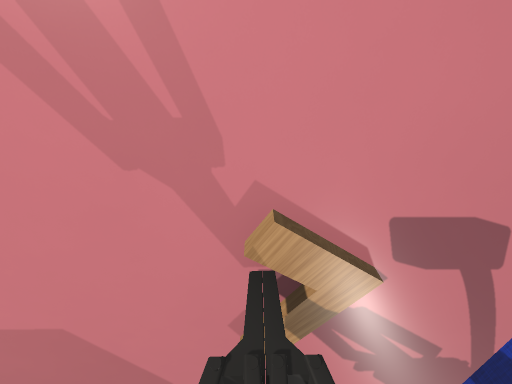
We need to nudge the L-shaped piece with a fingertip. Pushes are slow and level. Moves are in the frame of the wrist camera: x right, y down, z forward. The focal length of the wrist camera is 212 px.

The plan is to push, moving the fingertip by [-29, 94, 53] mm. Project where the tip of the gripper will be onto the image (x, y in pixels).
[227, 360]

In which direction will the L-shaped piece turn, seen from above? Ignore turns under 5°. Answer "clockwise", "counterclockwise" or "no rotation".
no rotation
